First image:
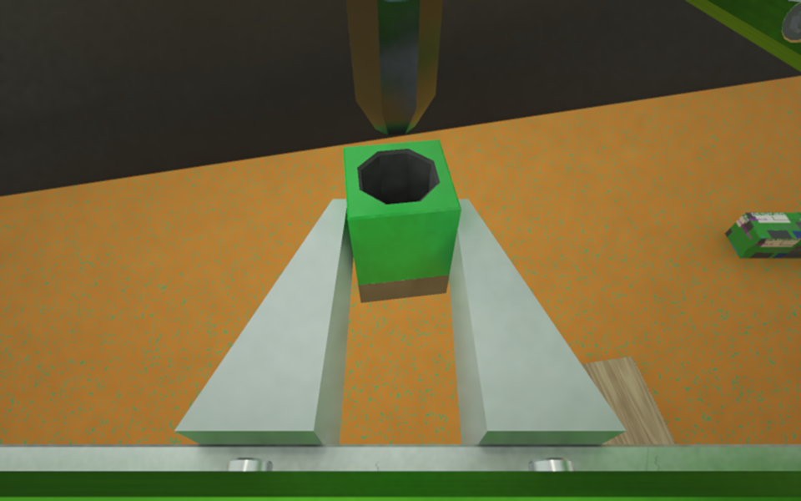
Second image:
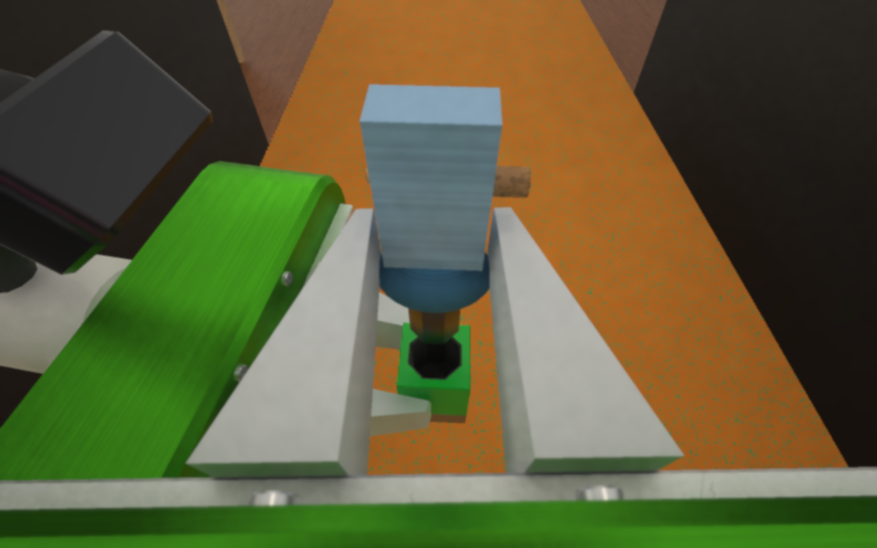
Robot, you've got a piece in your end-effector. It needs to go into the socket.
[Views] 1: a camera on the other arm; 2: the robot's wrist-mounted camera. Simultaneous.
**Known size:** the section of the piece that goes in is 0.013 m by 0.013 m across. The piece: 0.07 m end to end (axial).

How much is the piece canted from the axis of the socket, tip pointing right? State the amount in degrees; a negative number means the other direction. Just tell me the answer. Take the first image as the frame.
-0.1

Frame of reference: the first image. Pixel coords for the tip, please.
[394, 122]

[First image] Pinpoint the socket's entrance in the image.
[397, 174]

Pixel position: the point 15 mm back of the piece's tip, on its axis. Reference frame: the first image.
[393, 34]

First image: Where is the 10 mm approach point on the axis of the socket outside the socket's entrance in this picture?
[397, 133]

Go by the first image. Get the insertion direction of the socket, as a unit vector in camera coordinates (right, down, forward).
[0.00, 0.61, 0.79]

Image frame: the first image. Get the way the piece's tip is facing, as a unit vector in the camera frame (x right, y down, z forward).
[0.00, 0.61, 0.79]

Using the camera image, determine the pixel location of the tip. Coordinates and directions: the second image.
[435, 332]

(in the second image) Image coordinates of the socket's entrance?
[435, 354]

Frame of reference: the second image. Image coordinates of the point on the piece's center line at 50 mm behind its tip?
[433, 203]

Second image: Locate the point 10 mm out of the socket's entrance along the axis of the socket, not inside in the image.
[435, 338]

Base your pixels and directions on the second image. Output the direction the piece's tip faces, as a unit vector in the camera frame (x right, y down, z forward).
[0.00, 0.60, 0.80]

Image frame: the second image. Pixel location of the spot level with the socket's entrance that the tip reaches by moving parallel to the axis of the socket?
[435, 352]

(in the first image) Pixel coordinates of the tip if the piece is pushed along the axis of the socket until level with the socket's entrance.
[395, 175]
